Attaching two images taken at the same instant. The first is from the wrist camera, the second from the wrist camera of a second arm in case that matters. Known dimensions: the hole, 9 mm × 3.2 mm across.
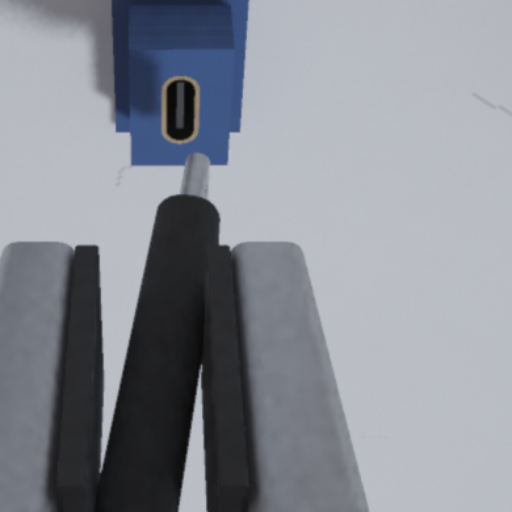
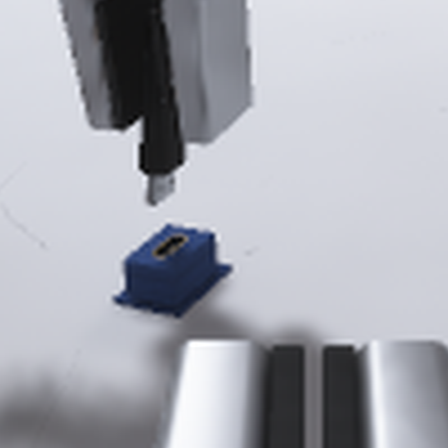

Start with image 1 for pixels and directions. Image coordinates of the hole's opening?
[180, 110]

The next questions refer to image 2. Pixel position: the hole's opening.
[169, 246]

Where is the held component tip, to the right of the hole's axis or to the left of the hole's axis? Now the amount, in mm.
0.8 mm left

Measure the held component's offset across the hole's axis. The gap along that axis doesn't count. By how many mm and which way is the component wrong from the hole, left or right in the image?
0.8 mm left

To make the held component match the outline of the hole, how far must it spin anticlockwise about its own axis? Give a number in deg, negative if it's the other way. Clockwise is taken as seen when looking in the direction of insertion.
0

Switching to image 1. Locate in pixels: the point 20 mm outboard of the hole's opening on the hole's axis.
[184, 243]

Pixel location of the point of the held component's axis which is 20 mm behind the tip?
[169, 332]

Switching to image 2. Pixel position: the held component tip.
[160, 197]

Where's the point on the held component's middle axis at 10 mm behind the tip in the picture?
[162, 152]

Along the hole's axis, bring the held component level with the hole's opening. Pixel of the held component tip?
[165, 242]

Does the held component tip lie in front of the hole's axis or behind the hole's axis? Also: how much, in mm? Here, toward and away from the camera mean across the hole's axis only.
1.7 mm behind

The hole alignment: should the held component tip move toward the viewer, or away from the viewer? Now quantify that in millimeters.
1.7 mm toward

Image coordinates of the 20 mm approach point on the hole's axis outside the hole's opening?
[159, 154]

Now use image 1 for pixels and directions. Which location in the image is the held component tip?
[197, 179]

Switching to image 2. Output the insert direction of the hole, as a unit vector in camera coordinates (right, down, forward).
[0.05, 0.90, 0.44]

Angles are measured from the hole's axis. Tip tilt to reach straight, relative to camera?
4° toward the camera.

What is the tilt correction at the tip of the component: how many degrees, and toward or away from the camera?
4° toward the camera

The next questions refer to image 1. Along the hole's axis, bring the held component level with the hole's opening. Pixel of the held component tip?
[194, 116]

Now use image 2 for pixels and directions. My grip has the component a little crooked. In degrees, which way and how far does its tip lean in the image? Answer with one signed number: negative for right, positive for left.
8°

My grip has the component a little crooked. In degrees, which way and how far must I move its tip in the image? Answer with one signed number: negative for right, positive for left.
-8°

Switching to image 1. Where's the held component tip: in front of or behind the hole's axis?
Behind

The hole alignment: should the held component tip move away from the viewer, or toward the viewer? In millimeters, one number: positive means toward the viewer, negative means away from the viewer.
1.0
